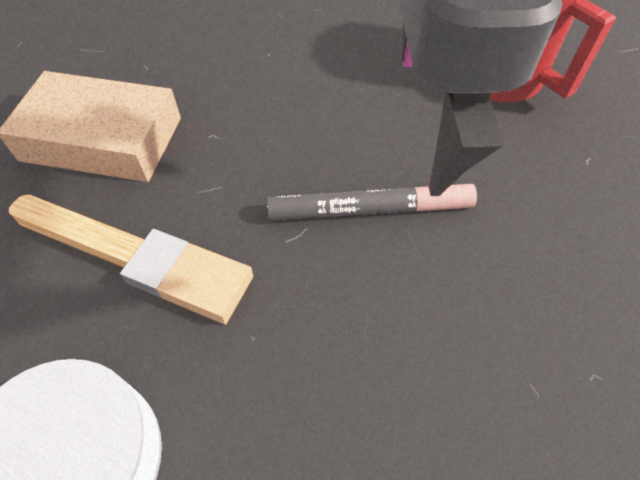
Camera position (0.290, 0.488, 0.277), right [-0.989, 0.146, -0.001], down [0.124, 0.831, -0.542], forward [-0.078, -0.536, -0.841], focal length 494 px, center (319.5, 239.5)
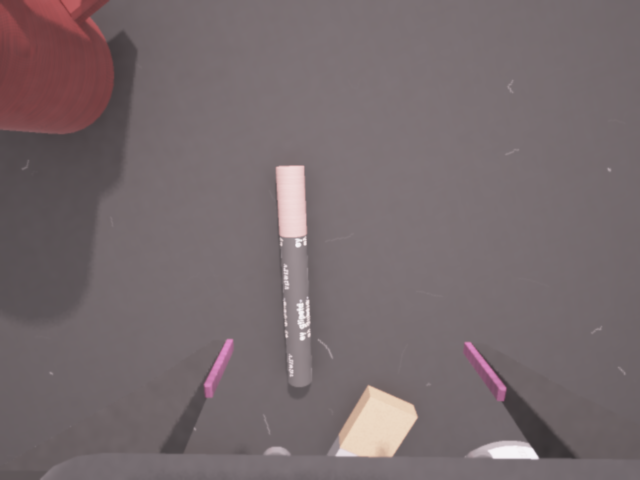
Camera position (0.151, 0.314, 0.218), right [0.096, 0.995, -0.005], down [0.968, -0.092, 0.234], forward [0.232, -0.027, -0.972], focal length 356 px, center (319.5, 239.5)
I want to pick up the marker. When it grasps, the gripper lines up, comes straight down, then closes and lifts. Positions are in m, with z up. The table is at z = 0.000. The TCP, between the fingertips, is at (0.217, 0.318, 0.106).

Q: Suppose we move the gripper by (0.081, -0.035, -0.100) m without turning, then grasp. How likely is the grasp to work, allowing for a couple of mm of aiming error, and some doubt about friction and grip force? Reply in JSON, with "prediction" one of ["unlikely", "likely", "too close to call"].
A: {"prediction": "too close to call"}

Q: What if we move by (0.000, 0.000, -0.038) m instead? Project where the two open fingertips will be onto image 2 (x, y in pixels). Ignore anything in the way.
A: (253, 301) and (430, 303)

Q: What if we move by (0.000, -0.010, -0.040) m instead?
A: (233, 301) and (408, 303)
